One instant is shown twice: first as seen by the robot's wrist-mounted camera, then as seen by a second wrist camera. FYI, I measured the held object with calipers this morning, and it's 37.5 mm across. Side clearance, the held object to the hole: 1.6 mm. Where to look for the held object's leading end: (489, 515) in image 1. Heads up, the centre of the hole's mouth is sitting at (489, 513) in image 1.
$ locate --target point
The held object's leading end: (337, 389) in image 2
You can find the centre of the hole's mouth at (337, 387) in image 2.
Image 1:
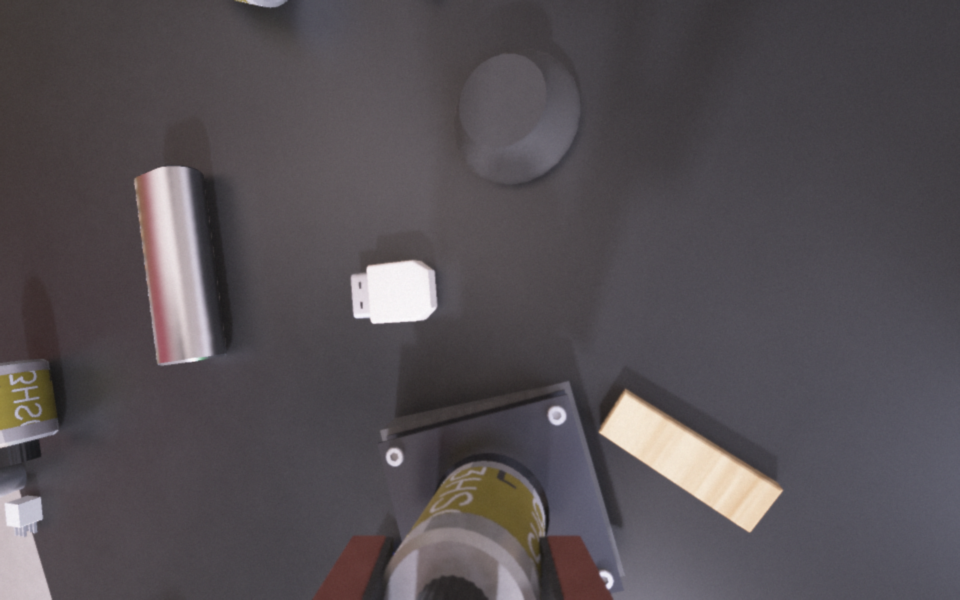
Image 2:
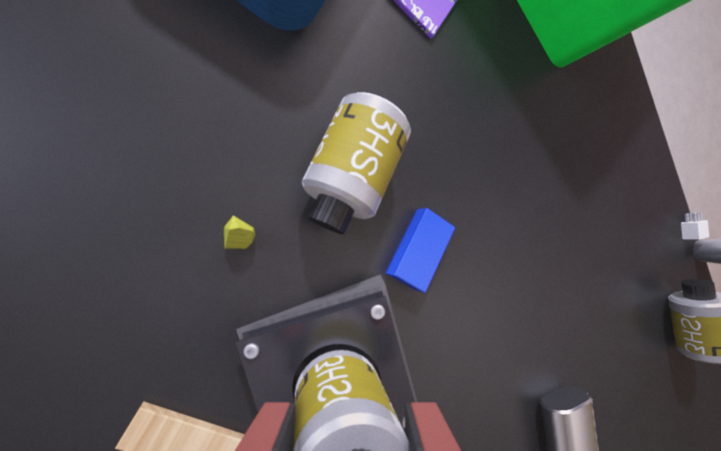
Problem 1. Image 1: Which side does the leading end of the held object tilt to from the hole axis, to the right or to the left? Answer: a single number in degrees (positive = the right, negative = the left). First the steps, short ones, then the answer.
Leading end at (489, 515)
30 mm back along its center line: (471, 567)
If it were straight, that would be at (480, 566)
The difference has a component of 8.8 px to the left
At about 3.76 px/mm, that's 8.8 / 3.76 = 2.3 mm
Its tail end leans asin(2.3 / 30) = 4° that way, so its leading end points to the right
Final answer: 4

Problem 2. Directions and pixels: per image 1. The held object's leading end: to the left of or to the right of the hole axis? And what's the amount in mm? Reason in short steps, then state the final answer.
Leading end at (489, 515), hole at (489, 513)
Gap along the axis ≈ 1.6 mm
Pushed straight in, it lands at (489, 513)
Its miss has a component of 0.4 px to the left
Scale that way ≈ 2.94 px/mm
Offset = 0.4 / 2.94 = 0.1 mm
Final answer: left, 0.1 mm

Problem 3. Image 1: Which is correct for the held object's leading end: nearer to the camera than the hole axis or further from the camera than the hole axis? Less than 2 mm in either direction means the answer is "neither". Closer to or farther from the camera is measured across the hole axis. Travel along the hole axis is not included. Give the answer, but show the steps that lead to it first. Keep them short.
Image 1: leading end at (489, 515), hole at (489, 513)
Image 2: leading end at (337, 389), hole at (337, 387)
Let g be the gap along the axis, d the offset away from image 1's camera, and s the offset to the right in image 1
s ≈ -0.1 mm
In image 1 it looks 0.6 mm out along the axis: 0.41 g + 0.91 d = 0.6
In image 2 it looks 0.9 mm out along the axis: 0.5 g - 0.84 d - 0.19 s = 0.9
Solving: g = 1.6 mm, d = -0.1 mm
Final answer: neither

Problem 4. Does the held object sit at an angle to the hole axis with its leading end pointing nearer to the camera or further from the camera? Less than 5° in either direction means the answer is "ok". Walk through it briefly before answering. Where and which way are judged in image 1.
If it were straight, the held object would be seen about 25° from end-on
It's seen about 27° from end-on
Its tail end leans 27 - 25 = 2° further from the camera, so its leading end points nearer to the camera
Final answer: ok
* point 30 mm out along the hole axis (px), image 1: (481, 563)
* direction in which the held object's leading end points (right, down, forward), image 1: [0.18, 0.03, 0.98]
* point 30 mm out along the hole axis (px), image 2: (339, 434)
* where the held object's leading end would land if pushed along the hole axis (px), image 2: (337, 387)
